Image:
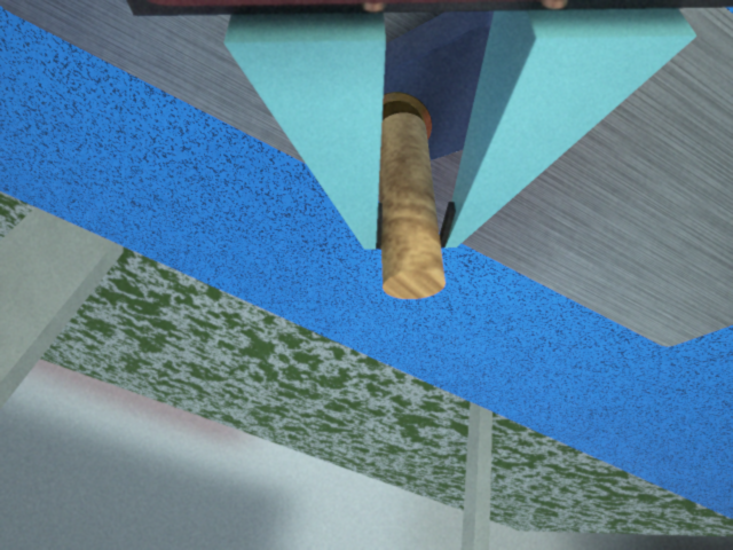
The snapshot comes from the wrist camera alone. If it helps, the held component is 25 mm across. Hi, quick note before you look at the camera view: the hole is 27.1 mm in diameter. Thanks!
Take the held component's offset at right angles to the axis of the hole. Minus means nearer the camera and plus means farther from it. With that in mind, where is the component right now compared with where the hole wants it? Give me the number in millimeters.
-8 mm
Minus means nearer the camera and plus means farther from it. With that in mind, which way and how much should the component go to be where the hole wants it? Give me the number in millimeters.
+8 mm
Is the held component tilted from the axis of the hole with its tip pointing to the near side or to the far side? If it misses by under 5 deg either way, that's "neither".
near side
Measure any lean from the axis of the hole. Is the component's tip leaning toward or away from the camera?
It's leaning toward the camera.
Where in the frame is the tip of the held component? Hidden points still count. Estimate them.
[401, 133]
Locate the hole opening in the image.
[397, 125]
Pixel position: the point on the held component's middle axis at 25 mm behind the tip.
[404, 171]
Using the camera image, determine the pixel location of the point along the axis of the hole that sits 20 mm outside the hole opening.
[391, 147]
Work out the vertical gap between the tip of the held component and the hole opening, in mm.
18
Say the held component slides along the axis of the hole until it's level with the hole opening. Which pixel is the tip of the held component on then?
[406, 114]
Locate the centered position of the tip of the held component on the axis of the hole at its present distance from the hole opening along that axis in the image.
[391, 145]
